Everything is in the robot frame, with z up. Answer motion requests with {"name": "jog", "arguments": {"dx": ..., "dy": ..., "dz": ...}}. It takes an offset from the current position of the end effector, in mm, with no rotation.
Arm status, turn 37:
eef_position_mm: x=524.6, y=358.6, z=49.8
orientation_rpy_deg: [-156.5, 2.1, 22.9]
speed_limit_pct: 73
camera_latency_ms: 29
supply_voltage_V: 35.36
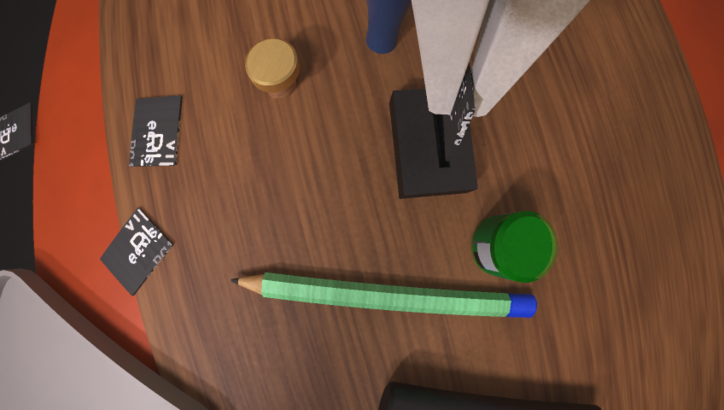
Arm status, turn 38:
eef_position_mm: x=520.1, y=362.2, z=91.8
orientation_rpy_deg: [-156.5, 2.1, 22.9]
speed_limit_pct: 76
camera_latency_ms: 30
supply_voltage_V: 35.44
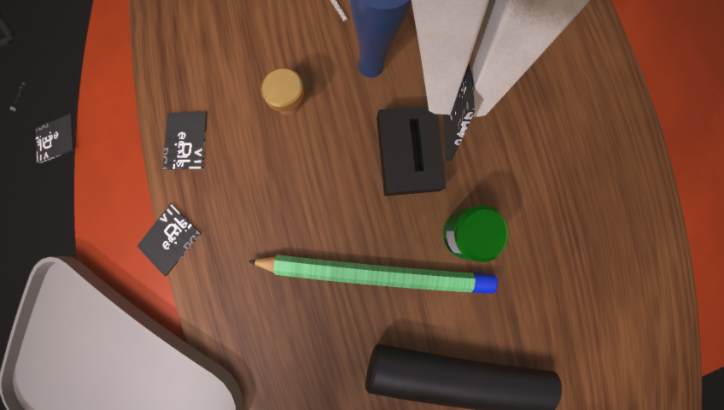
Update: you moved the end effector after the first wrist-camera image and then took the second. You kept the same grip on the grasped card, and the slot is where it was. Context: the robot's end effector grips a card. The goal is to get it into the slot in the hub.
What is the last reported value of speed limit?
76%
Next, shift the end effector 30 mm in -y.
{"name": "jog", "arguments": {"dx": 0.0, "dy": -30.0, "dz": 0.0}}
